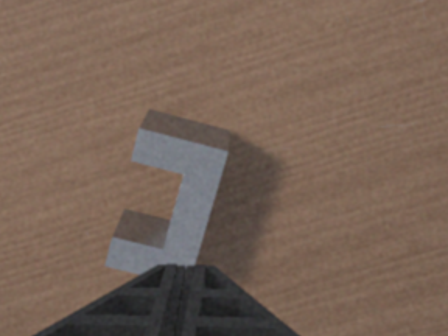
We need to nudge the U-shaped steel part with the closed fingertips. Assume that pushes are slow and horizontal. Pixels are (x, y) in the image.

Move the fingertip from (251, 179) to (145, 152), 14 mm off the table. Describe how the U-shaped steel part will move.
It slides, and turns counterclockwise by about 50° (seen from above).
